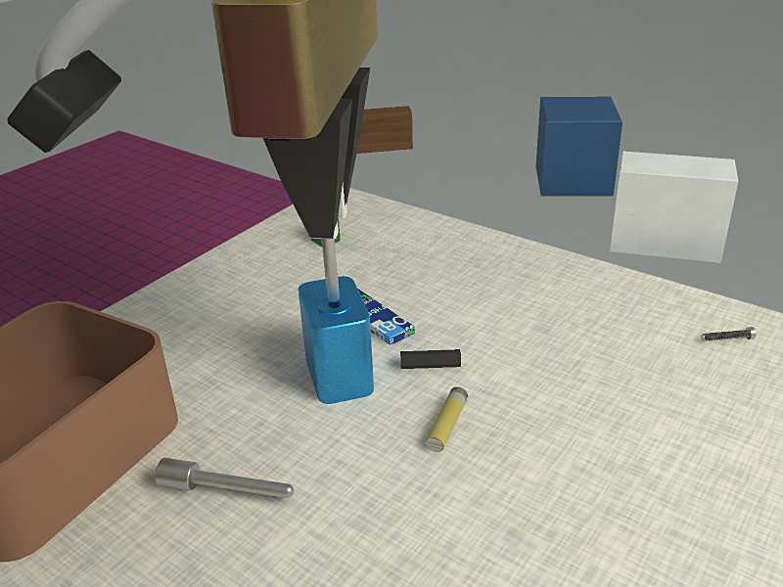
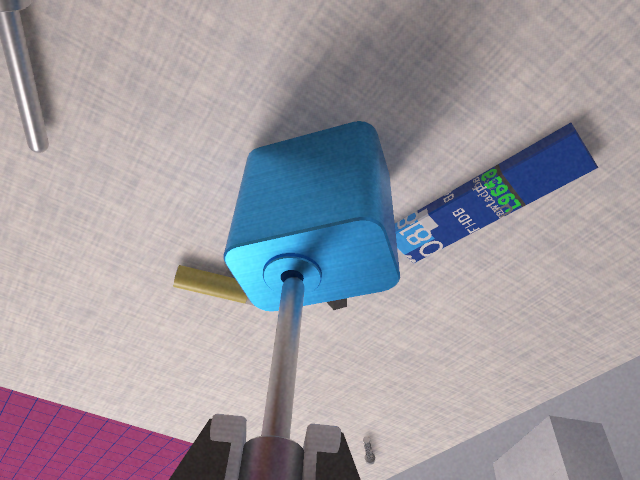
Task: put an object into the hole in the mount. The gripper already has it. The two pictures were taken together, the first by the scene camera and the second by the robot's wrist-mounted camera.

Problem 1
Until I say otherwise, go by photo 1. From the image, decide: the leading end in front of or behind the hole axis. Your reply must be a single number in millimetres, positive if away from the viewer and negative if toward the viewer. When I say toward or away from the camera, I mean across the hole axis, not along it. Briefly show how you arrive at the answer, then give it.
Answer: Photo 1: leading end at [333, 301], hole at [334, 304]
Photo 2: leading end at [294, 279], hole at [292, 277]
Let g be the gap along the axis, d the offset away from photo 1's camera, and s the offset to the right in photo 1
s ≈ -0.3 mm
In photo 1 it looks 1.5 mm out along the axis: 0.84 g + 0.54 d = 1.5
In photo 2 it looks 0.8 mm across the axis (right is positive): 0.97 d + 0.26 s = 0.8
Solving: g = 1.2 mm, d = 0.9 mm
Final answer: 0.9
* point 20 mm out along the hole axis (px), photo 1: [331, 273]
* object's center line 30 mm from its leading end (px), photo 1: [329, 255]
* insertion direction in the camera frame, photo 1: [0.03, 0.84, 0.54]
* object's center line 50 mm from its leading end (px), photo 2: [275, 436]
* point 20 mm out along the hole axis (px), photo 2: [286, 330]
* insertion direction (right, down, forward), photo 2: [0.03, -0.69, 0.72]
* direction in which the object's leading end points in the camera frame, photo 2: [0.05, -0.69, 0.72]
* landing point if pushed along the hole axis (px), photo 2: [294, 277]
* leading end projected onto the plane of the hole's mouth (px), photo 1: [333, 303]
